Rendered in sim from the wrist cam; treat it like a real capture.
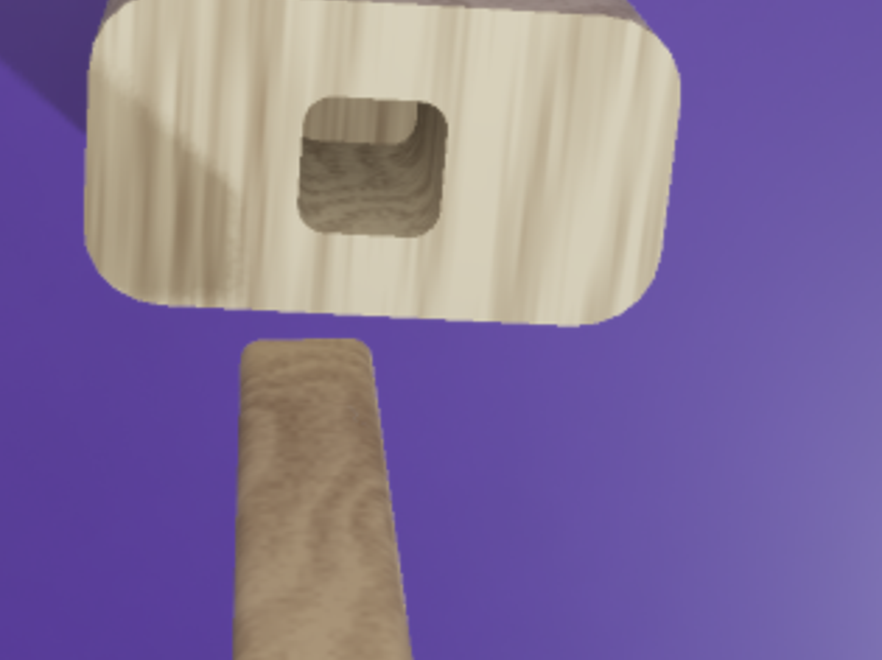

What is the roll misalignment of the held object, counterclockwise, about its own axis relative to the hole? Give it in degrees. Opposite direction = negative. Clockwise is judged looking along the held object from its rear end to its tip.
4

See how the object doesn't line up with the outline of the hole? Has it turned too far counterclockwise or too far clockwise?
counterclockwise

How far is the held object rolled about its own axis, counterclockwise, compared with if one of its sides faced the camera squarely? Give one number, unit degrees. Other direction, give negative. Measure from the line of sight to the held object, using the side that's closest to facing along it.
-3

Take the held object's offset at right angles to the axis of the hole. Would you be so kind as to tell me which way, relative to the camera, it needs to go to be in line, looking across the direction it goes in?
Toward the camera

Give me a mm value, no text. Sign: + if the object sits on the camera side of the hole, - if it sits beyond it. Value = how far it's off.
-22

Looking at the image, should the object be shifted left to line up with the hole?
No

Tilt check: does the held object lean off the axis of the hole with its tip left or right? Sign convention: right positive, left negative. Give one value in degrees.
0

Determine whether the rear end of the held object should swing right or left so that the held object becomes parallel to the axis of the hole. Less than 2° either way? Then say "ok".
ok

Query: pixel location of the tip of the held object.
(306, 398)

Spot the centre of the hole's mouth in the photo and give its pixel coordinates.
(372, 167)

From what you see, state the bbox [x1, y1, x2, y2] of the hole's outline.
[295, 94, 450, 239]

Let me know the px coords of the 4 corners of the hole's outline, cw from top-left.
(304, 94), (450, 102), (438, 239), (295, 231)

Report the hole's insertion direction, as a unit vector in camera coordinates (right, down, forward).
[-0.03, -0.27, 0.96]

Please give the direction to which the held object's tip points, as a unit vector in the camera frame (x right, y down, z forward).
[-0.03, -0.27, 0.96]

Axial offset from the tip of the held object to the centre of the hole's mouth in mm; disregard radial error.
12 mm

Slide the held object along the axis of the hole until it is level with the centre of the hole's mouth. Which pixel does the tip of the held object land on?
(303, 352)
